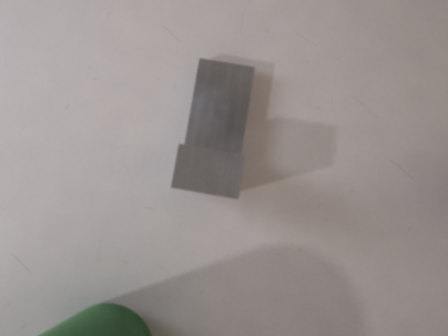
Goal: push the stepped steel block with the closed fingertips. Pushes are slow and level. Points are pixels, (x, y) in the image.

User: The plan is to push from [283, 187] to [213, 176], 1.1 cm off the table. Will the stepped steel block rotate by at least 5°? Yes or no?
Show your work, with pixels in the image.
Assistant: In the image, it goes mostly left.
The center of mass is at [213, 145].
The push's line passes below the center of mass.
Pushing left, below the center of mass, turns it clockwise.
Answer: Yes
